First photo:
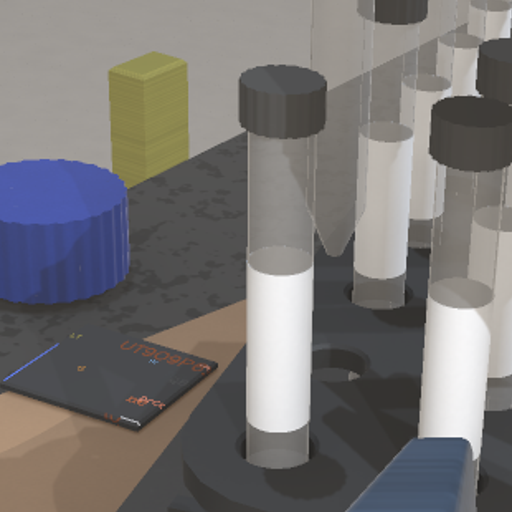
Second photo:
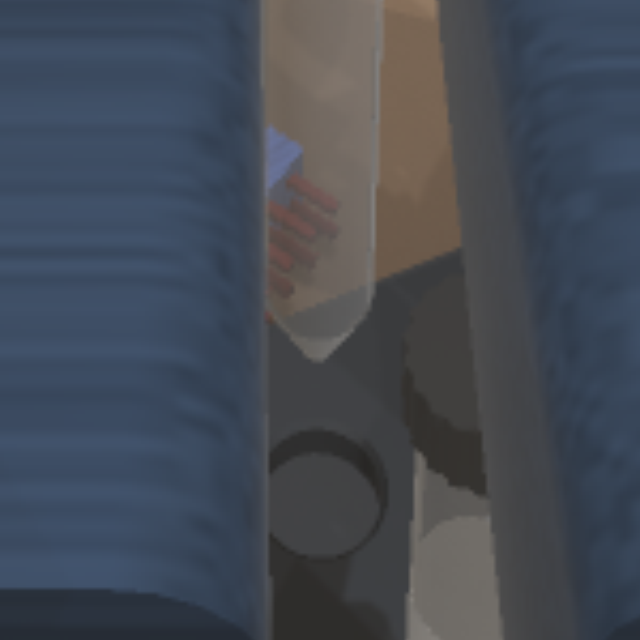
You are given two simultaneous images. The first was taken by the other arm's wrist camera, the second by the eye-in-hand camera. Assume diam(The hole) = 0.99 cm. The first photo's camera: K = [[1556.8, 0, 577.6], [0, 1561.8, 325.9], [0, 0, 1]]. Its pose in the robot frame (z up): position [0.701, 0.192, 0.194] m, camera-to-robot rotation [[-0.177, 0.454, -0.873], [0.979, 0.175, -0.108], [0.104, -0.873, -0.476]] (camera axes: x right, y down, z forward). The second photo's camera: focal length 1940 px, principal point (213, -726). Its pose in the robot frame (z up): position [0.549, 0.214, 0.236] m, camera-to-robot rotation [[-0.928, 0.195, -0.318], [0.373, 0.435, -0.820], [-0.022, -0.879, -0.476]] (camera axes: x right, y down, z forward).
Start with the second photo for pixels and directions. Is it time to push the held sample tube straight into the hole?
Yes. It's lined up and straight, so slide it straight in.
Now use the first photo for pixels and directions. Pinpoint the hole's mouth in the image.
(332, 362)
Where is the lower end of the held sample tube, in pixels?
(334, 253)
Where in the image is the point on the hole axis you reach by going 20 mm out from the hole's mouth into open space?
(336, 238)
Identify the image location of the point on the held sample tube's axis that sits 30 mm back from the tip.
(341, 47)
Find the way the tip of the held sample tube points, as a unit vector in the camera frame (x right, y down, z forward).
[-0.11, 0.87, 0.47]
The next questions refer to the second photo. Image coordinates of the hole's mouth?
(318, 487)
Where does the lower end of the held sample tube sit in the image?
(316, 347)
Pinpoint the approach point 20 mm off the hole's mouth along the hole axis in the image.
(319, 330)
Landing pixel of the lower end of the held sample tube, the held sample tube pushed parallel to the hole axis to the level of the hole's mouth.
(315, 485)
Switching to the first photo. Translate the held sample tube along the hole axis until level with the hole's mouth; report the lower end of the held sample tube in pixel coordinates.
(330, 362)
